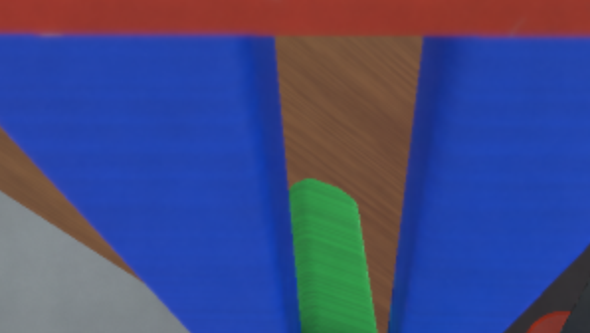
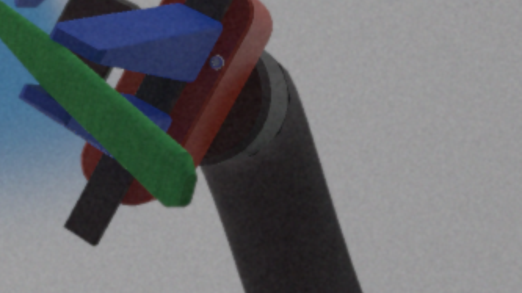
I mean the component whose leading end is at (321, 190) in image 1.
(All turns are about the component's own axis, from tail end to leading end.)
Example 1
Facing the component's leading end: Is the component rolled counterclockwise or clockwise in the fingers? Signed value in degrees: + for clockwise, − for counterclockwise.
-24
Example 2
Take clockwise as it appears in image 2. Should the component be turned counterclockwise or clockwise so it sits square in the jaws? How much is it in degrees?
Clockwise, 24 degrees
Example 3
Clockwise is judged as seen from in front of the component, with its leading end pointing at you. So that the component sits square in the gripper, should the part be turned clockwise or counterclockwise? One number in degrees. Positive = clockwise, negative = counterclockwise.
24
